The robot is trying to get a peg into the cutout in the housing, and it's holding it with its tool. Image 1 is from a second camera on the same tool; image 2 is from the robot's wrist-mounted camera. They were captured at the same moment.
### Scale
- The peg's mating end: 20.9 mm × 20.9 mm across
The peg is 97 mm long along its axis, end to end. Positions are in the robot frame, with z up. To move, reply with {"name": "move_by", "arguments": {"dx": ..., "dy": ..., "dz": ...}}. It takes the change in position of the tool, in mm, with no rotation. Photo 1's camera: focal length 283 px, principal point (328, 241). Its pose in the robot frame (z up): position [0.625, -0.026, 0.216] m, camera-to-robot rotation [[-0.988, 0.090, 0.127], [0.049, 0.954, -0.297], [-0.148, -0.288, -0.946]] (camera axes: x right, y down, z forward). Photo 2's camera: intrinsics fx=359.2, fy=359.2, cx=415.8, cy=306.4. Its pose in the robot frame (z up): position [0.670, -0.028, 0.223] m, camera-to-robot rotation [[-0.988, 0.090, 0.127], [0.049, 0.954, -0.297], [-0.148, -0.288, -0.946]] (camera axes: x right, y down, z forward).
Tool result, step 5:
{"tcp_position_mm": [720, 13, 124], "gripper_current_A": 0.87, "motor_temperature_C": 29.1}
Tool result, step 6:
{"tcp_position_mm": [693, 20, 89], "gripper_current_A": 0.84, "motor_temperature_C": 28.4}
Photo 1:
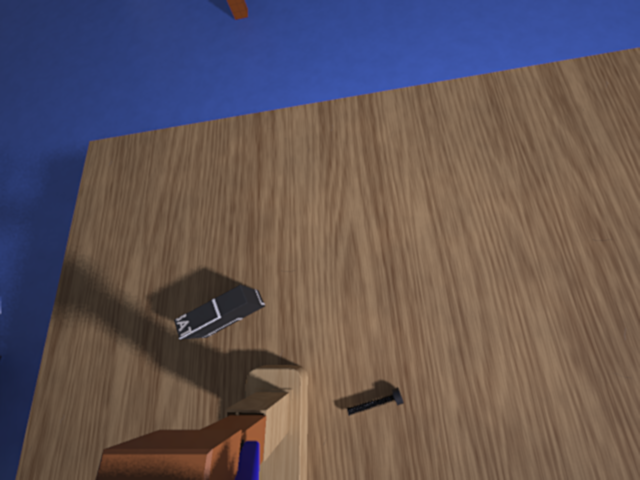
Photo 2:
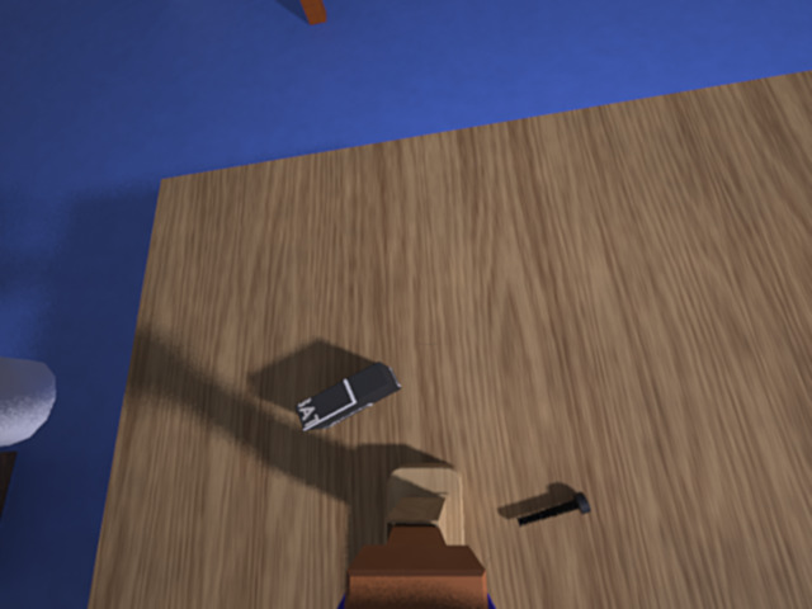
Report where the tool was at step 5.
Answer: [720, 13, 124]
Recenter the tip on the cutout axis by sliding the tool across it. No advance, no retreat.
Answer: {"name": "move_by", "arguments": {"dx": 3, "dy": 0, "dz": 0}}
